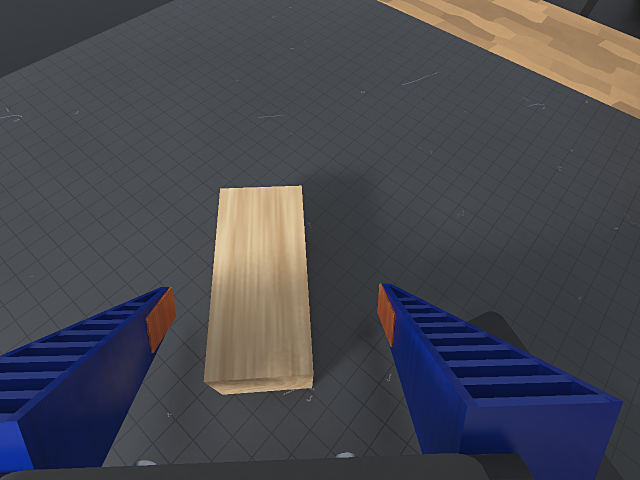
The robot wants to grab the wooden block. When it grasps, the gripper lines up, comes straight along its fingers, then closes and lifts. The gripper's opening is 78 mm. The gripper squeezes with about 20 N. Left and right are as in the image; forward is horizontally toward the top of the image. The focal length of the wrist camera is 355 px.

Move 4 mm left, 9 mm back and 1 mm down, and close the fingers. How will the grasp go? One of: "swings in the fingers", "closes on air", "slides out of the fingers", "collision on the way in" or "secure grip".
secure grip
